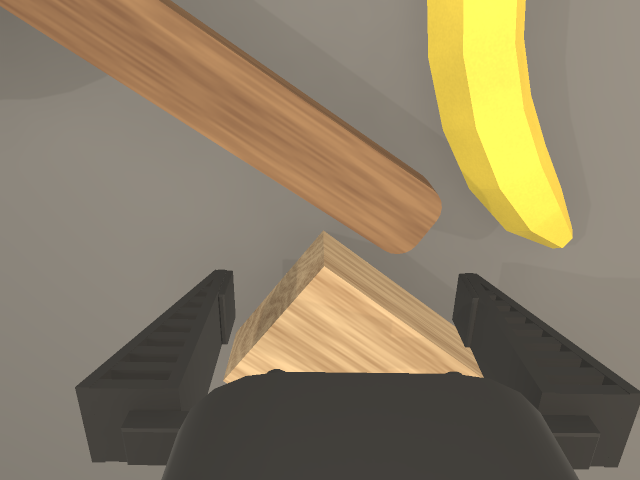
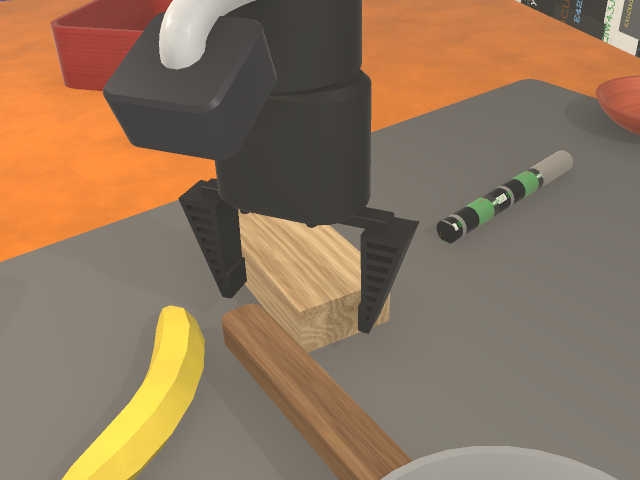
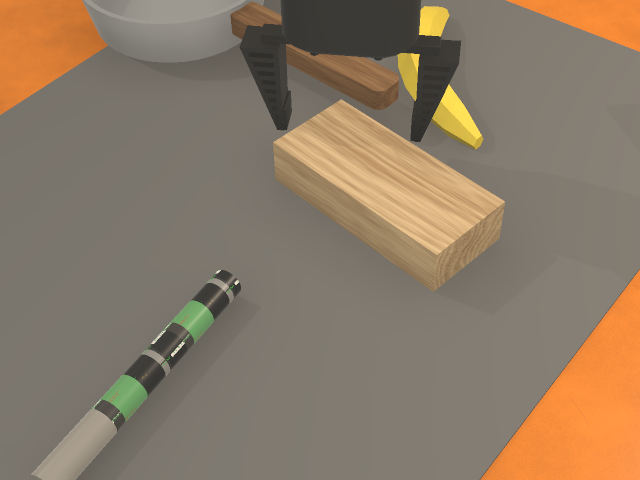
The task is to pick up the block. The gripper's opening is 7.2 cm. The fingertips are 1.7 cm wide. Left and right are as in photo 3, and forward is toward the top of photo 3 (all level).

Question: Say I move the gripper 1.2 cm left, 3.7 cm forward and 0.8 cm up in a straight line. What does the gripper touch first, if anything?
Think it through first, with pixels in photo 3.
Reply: Path of the gripper's tip: [350, 126] to [328, 76]
Height above the table: 2.0 cm to 2.9 cm
After 2.7 cm, a finger hits the pan at [397, 81].
Answer: The pan
